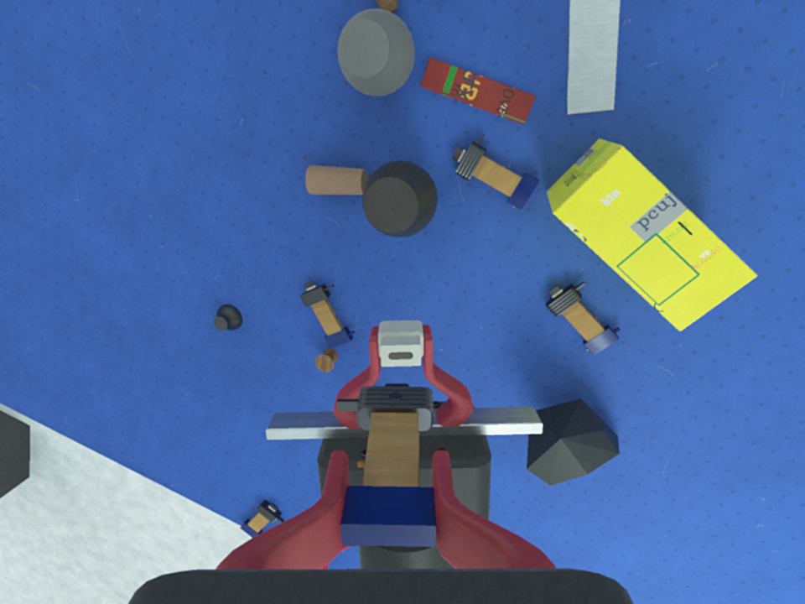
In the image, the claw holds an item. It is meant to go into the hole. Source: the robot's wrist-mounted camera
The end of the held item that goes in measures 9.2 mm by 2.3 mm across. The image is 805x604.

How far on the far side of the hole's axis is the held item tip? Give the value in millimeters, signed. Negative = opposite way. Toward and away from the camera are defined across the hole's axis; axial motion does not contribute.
-0.6
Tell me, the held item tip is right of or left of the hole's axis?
Left
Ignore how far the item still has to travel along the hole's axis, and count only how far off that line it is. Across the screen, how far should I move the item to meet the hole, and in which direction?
1.2 mm to the right
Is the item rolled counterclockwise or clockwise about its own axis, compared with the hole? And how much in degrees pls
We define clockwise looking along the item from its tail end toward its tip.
Clockwise, 2°
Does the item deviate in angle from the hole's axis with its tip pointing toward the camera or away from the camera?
Toward
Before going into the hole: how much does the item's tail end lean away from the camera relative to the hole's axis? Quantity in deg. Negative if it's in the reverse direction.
4
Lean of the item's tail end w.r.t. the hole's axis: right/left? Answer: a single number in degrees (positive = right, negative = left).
-1
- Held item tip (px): (397,385)
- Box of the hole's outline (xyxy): [388, 351, 413, 359]
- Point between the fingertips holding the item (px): (390,471)
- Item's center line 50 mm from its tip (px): (390,493)
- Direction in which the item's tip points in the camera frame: [0.02, -0.42, 0.91]
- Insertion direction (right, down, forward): [0.00, -0.35, 0.94]
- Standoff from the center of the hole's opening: 25.0 mm
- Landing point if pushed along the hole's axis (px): (397,354)
